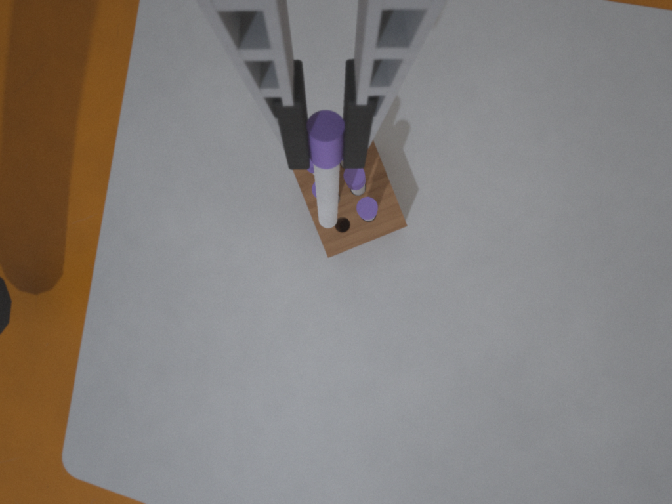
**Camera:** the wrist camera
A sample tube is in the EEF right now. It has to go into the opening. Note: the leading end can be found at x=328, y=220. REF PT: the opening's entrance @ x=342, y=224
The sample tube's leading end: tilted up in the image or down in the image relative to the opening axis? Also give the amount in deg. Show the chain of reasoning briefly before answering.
Leading end at x=328, y=220
50 mm back along its center line: x=326, y=151
If it were straight, that would be at x=302, y=209
The difference has a component of 59.6 px up in the image
At about 3.54 px/mm, that's 59.6 / 3.54 = 16.8 mm
Its tail end leans asin(16.8 / 50) = 20° that way, so its leading end points down in the image
Final answer: 20° down

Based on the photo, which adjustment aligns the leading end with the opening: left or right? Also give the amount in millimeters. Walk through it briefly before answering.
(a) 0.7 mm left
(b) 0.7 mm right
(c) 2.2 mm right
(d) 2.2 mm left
Leading end at x=328, y=220, opening at x=342, y=224
Gap along the axis ≈ 41.6 mm
Pushed straight in, it lands at x=338, y=224
Its miss has a component of 3.8 px left
Scale that way ≈ 1.73 px/mm
Offset = 3.8 / 1.73 = 2.2 mm
Final answer: c

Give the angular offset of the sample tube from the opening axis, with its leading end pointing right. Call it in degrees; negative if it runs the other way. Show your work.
Leading end at x=328, y=220
50 mm back along its center line: x=326, y=151
If it were straight, that would be at x=302, y=209
The difference has a component of 22.2 px right
At about 3.43 px/mm, that's 22.2 / 3.43 = 6.5 mm
Its tail end leans asin(6.5 / 50) = 7° that way, so its leading end points left
Final answer: -7
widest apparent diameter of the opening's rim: 16 px
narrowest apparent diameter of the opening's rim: 15 px
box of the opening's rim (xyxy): [334, 216, 350, 232]
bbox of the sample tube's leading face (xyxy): [319, 212, 336, 228]
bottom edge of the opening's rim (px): x=342, y=232
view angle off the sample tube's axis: 23°
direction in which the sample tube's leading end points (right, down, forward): [-0.01, 0.28, 0.96]
